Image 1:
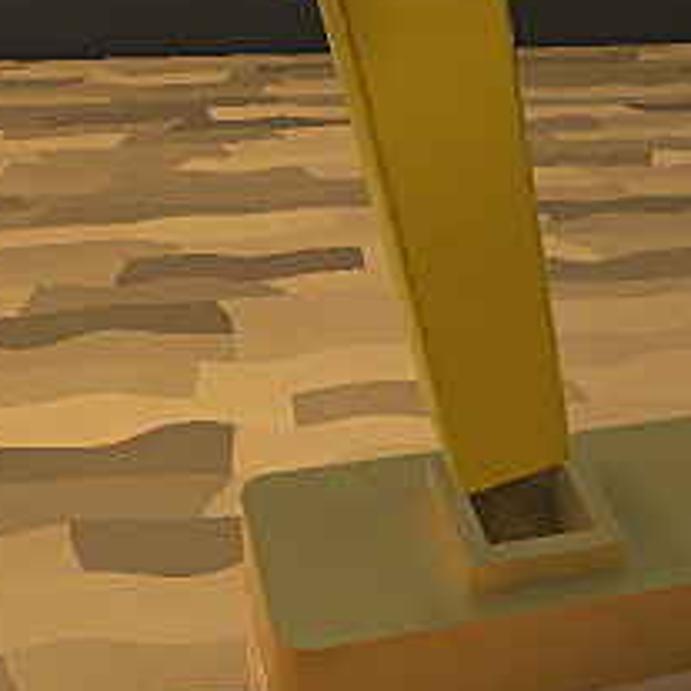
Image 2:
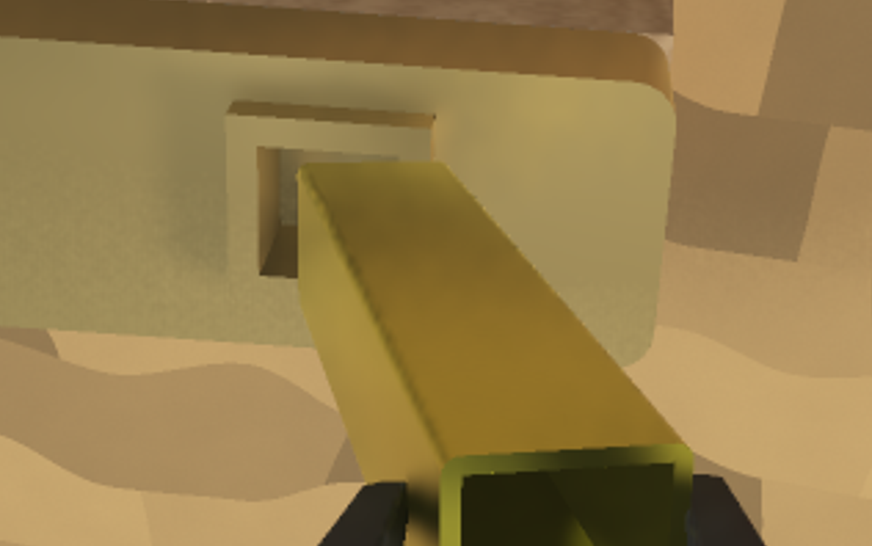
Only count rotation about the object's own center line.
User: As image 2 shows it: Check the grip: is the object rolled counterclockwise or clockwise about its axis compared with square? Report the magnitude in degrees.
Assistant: 4° clockwise
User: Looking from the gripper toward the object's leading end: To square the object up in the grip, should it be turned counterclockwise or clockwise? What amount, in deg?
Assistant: 4° counterclockwise
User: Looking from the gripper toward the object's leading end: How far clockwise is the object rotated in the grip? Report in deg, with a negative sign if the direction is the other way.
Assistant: 4
